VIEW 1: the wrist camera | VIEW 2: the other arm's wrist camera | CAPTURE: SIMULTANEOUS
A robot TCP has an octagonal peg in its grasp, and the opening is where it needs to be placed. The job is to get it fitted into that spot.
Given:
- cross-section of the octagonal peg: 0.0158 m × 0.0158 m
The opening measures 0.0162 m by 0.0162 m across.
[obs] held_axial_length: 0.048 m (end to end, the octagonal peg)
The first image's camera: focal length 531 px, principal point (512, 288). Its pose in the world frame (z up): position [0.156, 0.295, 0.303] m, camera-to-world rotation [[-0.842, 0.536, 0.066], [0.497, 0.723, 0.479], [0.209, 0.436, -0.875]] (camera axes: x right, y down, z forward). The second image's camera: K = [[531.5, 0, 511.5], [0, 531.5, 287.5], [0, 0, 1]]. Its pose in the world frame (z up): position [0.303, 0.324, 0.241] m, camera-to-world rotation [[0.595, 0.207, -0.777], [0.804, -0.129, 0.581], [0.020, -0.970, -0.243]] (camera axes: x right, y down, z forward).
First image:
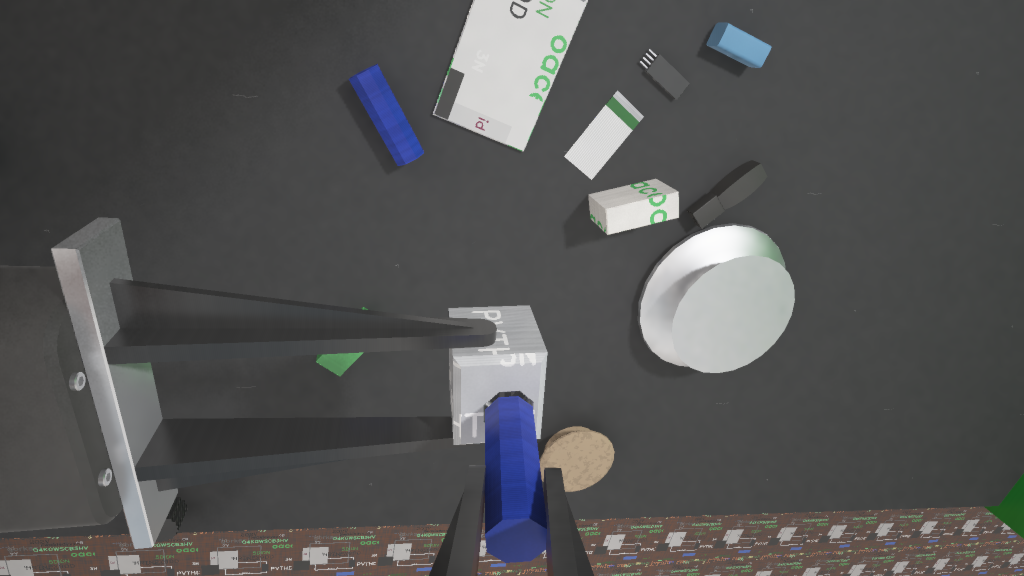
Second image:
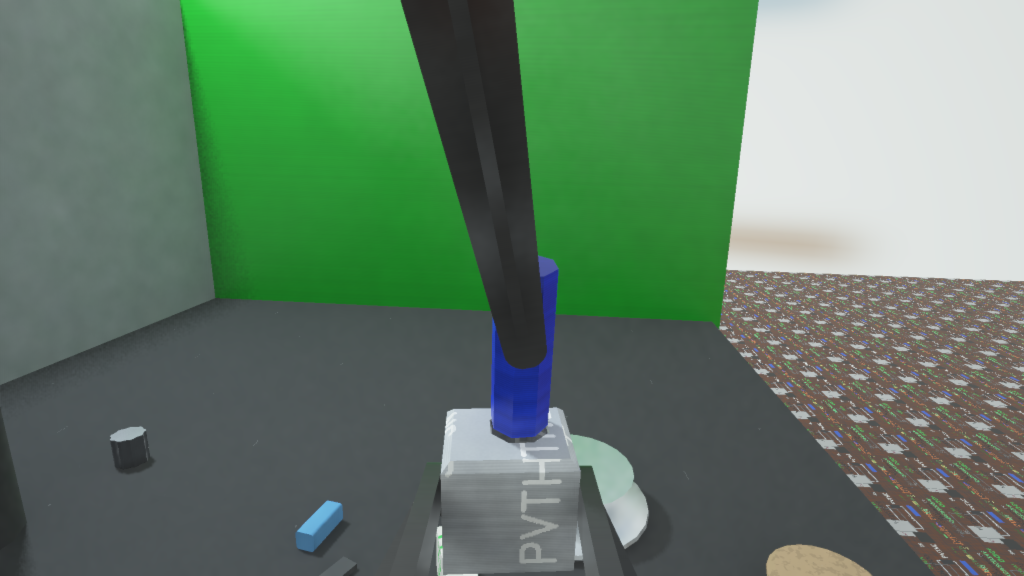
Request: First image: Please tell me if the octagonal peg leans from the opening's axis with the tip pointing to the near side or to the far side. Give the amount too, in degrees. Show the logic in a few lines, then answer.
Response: Tip at (509, 415)
30 mm back along its center line: (513, 485)
If it were straight, that would be at (524, 484)
The difference has a component of 1.6 px to the near side
At about 2.54 px/mm, that's 1.6 / 2.54 = 0.6 mm
Its rear end leans asin(0.6 / 30) = 1° that way, so its tip points to the far side
Answer: Far side, 1°
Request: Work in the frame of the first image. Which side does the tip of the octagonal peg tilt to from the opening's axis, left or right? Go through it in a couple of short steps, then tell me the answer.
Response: Tip at (509, 415)
30 mm back along its center line: (513, 485)
If it were straight, that would be at (524, 484)
The difference has a component of 10.8 px left
At about 3.53 px/mm, that's 10.8 / 3.53 = 3.1 mm
Its rear end leans asin(3.1 / 30) = 6° that way, so its tip points right
Answer: Right
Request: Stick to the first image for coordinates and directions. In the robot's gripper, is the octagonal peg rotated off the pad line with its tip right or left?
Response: Left
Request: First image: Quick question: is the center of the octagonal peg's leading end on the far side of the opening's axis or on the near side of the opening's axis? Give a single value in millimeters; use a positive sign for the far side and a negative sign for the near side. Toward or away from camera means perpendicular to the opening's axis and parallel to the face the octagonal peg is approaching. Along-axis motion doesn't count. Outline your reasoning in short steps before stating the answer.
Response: The first image: tip at (509, 415), opening at (508, 411)
The second image: tip at (519, 419), opening at (518, 426)
Let g be the gap along the axis, d the offset away from the first image's camera, and s the offset to the right in the first image
s ≈ 0.0 mm
In the first image it looks 1.3 mm out along the axis: 0.64 g + 0.77 d = 1.3
In the second image it looks 0.0 mm across the axis (right is positive): 0.96 d - 0.29 s = 0.0
Solving: g = 2.0 mm, d = 0.0 mm
Answer: 0.0
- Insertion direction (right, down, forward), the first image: [-0.15, -0.44, 0.89]
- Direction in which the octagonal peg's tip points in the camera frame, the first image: [-0.04, -0.44, 0.90]
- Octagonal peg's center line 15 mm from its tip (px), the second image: (520, 376)
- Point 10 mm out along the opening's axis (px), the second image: (519, 395)
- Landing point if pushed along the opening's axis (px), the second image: (518, 426)
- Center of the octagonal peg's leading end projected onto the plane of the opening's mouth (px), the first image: (508, 411)
